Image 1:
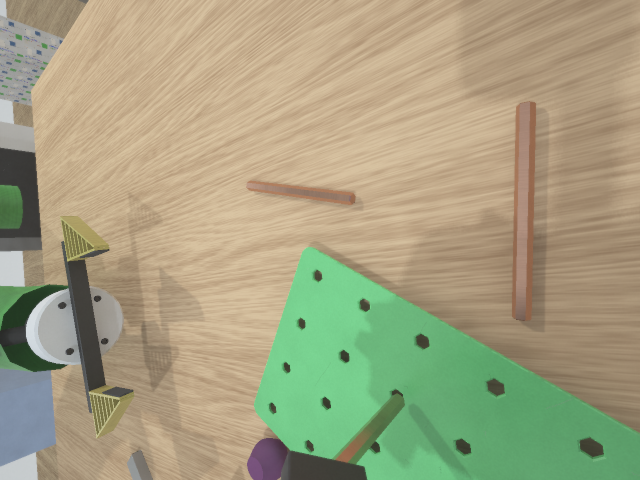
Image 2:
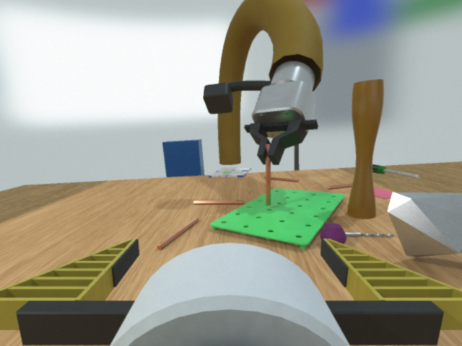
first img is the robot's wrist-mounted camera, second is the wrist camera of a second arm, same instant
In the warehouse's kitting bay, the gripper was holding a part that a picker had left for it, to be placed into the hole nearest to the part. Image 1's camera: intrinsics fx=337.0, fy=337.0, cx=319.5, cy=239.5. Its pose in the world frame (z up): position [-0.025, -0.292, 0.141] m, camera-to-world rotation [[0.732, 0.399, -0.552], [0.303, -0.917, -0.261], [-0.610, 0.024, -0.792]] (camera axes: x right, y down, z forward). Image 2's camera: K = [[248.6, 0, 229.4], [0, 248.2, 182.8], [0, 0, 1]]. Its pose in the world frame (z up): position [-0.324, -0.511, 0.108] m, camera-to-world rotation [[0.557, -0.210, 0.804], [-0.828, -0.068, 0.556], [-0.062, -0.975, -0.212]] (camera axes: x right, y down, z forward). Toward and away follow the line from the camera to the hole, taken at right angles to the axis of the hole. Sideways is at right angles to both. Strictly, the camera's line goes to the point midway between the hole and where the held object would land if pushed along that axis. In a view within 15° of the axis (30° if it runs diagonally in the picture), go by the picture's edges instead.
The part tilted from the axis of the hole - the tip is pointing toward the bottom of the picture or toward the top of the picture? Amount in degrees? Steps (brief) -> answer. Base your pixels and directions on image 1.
Tip at [398, 400]
30 mm back along its center line: [364, 438]
If it were straight, that would be at [361, 435]
The difference has a component of 4.5 px toward the bottom of the picture
At about 3.32 px/mm, that's 4.5 / 3.32 = 1.4 mm
Its tail end leans asin(1.4 / 30) = 3° that way, so its tip points toward the top of the picture
Final answer: Up, 3°
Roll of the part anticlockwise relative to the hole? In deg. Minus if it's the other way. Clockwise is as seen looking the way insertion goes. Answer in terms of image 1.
0
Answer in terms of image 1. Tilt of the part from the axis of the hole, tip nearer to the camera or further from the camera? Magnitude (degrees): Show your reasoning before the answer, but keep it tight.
Tip at [398, 400]
30 mm back along its center line: [364, 438]
If it were straight, that would be at [361, 435]
The difference has a component of 0.4 px nearer to the camera
At about 2.22 px/mm, that's 0.4 / 2.22 = 0.2 mm
Its tail end leans asin(0.2 / 30) = 0° that way
Final answer: 0°
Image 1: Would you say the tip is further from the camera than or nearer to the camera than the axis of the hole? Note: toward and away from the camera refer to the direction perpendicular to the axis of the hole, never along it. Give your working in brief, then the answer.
Image 1: tip at [398, 400], hole at [396, 397]
Image 2: tip at [268, 205], hole at [269, 209]
Let g be the gap along the axis, d the offset away from image 1's camera, and s the offset downward in image 1
s ≈ 1.3 mm
In image 1 it looks 0.0 mm out along the axis: 0.58 g + 0.82 d - 0.01 s = 0.0
In image 2 it looks 5.7 mm out along the axis: 0.95 g - 0.22 d + 0.23 s = 5.7
Solving: g = 4.9 mm, d = -3.4 mm
Final answer: Nearer
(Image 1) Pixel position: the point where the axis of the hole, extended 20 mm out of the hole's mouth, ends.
[374, 417]
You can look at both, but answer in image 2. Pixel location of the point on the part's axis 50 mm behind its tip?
[268, 165]
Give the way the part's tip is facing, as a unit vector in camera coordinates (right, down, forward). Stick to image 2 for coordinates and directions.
[0.03, 0.98, 0.18]
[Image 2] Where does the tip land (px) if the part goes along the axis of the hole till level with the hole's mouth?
[268, 208]
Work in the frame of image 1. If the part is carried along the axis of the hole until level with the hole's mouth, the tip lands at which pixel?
[403, 395]
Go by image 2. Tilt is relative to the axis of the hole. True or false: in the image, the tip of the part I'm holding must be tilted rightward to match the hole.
True
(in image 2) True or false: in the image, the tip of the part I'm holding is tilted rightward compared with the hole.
False
